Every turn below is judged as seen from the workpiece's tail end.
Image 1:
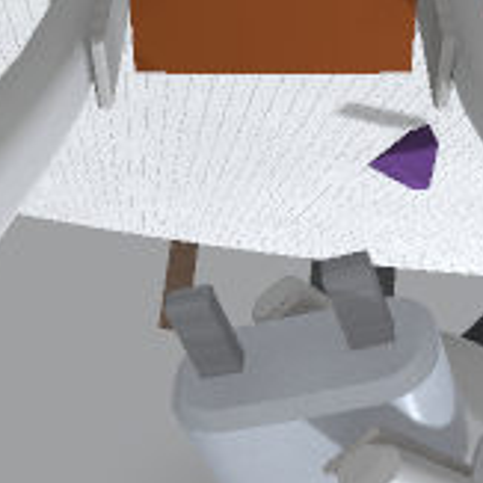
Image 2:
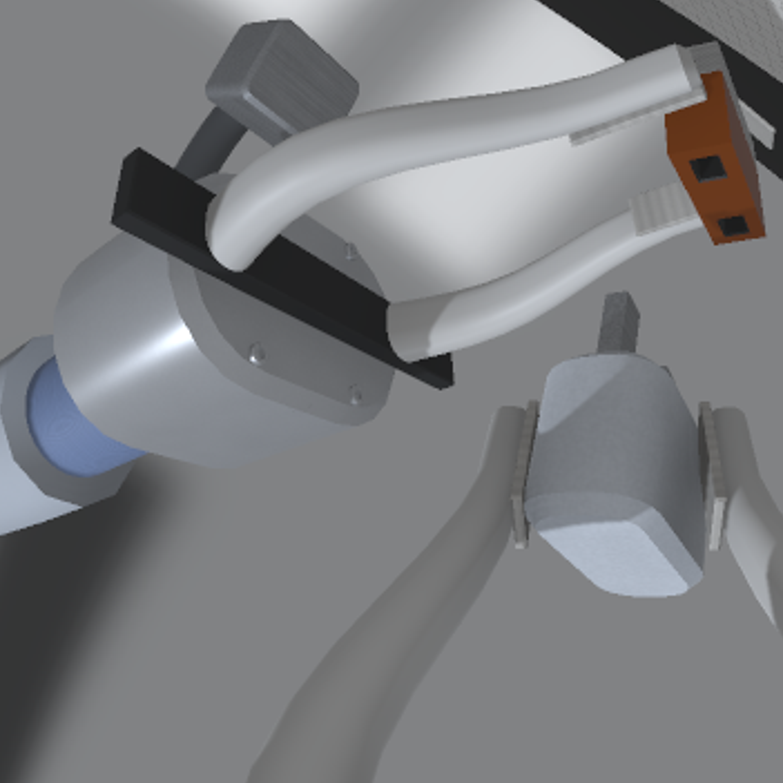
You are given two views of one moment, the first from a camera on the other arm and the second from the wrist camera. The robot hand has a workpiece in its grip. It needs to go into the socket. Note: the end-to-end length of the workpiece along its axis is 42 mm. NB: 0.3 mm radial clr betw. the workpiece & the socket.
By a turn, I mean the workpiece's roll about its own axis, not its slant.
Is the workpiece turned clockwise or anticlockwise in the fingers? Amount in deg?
20.3 degrees anticlockwise

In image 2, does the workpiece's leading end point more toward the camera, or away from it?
Away

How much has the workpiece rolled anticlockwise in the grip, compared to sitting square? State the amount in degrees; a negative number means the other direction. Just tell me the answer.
20.3
